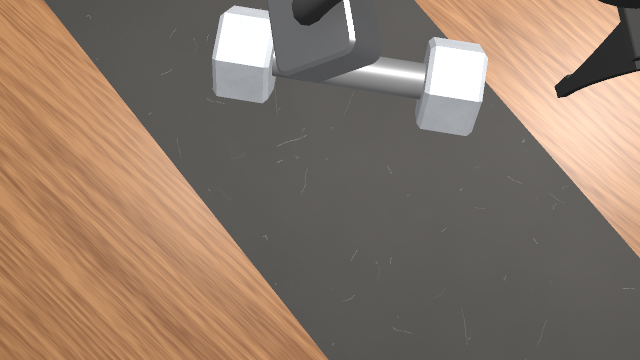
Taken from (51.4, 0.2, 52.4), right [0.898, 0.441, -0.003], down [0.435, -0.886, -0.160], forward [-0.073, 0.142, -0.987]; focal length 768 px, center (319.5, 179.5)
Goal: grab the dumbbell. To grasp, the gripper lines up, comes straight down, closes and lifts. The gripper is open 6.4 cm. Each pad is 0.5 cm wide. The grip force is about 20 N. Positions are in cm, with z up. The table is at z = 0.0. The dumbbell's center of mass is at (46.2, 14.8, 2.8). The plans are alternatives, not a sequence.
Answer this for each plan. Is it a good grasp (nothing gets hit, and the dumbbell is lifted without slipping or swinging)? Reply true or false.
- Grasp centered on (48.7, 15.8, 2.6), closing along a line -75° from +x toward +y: false
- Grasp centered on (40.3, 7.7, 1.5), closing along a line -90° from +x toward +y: false
